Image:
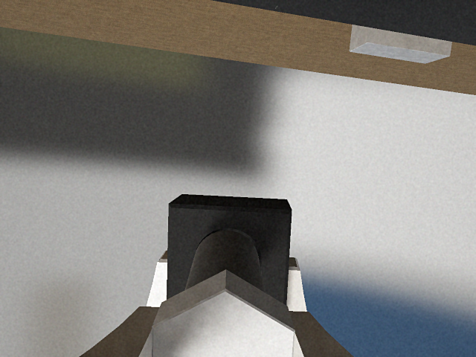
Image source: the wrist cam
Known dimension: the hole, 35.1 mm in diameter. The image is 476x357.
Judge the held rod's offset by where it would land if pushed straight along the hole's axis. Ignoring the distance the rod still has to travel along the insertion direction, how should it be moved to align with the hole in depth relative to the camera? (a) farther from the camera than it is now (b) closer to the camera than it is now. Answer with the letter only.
a
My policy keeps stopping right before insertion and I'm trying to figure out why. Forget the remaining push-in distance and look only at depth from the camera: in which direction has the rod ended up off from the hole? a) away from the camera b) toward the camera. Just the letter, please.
b
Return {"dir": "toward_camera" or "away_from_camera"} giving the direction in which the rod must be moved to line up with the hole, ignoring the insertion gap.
{"dir": "away_from_camera"}
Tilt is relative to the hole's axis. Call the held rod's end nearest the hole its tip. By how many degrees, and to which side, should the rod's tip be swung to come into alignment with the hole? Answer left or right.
4.4 degrees, right
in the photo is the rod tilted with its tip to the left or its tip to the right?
left
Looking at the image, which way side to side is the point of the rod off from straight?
Left
